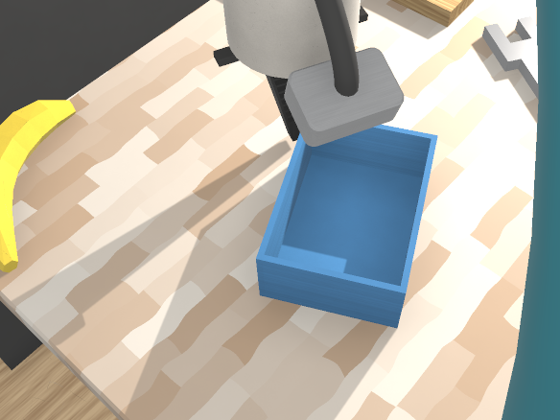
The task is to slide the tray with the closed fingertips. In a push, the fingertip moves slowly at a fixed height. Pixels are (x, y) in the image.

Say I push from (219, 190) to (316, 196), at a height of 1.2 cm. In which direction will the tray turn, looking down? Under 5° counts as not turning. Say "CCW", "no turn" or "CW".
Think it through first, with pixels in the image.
In the image, it goes mostly right.
The center of mass is at (350, 218). Projected to the push's height, it's at (349, 223).
The push's line passes above the center of mass.
Pushing right, above the center of mass, turns it clockwise.
Answer: CW
